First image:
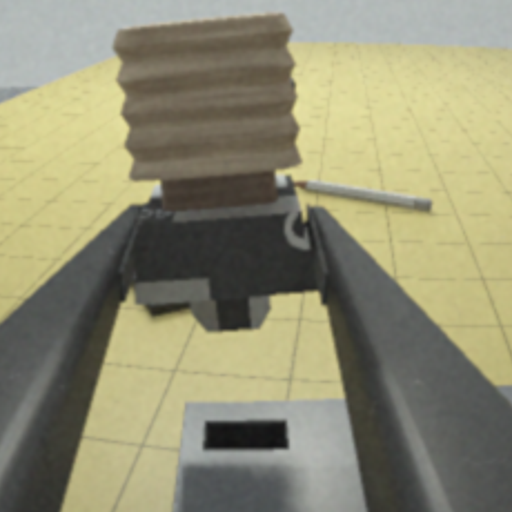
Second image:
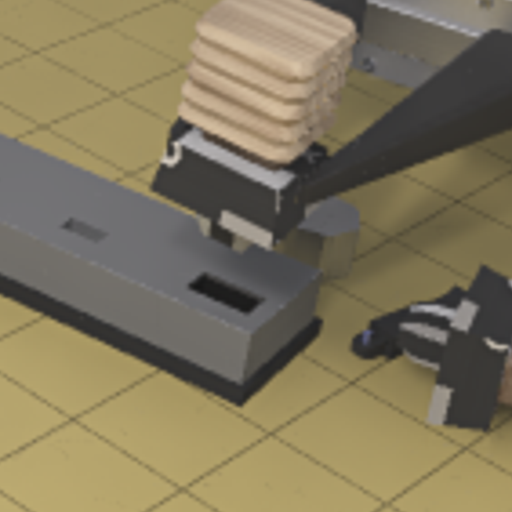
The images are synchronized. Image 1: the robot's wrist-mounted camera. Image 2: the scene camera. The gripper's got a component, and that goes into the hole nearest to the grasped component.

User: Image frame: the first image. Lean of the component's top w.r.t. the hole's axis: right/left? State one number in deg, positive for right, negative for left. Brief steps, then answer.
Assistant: Tip at (233,325)
50 mm back along its center line: (213,119)
If it were straight, that would be at (227,120)
The difference has a component of 14.3 px left
At about 4.66 px/mm, that's 14.3 / 4.66 = 3.1 mm
Its top leans asin(3.1 / 50) = 4° that way, so its tip points right
=> -4
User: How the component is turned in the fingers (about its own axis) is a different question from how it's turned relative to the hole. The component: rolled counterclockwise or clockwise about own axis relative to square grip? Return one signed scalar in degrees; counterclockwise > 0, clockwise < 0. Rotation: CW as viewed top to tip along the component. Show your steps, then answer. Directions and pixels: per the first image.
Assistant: Across its tip, its midline runs from (207,326) to (259,323)
Square in the fingers, that would run from (207,326) to (259,323)
So it's rolled about 0°
=> 0
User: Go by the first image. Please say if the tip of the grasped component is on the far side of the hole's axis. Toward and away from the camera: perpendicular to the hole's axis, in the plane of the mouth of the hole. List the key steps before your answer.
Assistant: The first image: tip at (233,325), hole at (245,435)
The second image: tip at (227,238), hole at (225,292)
Let g be the gap along the axis, d the offset away from the first image's camera, and s the offset to the right in the first image
s ≈ -2.4 mm
In the first image it looks 26.6 mm out along the axis: 0.76 g + 0.66 d + 0.01 s = 26.6
In the second image it looks 15.1 mm out along the axis: 0.85 g - 0.49 d + 0.2 s = 15.1
Solving: g = 25.0 mm, d = 11.6 mm
=> yes
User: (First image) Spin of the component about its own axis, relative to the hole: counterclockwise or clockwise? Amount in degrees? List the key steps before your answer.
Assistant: Across its tip, its midline runs from (207,326) to (259,323)
Matched to the hole, that would run from (207,326) to (259,323)
So it's rolled about 0°
=> 0 deg
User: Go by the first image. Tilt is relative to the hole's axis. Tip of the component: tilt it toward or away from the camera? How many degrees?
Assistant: Away, 3°
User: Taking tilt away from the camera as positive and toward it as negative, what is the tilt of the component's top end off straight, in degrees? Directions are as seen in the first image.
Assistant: +3°
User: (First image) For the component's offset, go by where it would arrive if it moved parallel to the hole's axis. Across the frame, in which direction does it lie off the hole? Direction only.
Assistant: left
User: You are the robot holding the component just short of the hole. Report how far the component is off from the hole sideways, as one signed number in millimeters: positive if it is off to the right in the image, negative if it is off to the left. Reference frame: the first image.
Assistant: -2.4 mm
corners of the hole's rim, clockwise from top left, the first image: (208,422), (283,421), (285,447), (206,448)
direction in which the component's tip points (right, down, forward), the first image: [0.09, 0.96, 0.28]
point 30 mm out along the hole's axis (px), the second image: (242,204)
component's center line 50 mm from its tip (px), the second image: (263,89)
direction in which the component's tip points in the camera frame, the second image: [-0.13, 0.84, 0.53]
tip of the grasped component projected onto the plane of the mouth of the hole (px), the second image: (214,312)
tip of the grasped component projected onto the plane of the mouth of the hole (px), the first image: (235,406)
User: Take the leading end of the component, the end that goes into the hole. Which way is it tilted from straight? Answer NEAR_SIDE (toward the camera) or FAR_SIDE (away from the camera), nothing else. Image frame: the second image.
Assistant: FAR_SIDE
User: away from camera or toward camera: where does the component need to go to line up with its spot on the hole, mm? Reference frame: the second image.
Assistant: away from camera, 11.8 mm
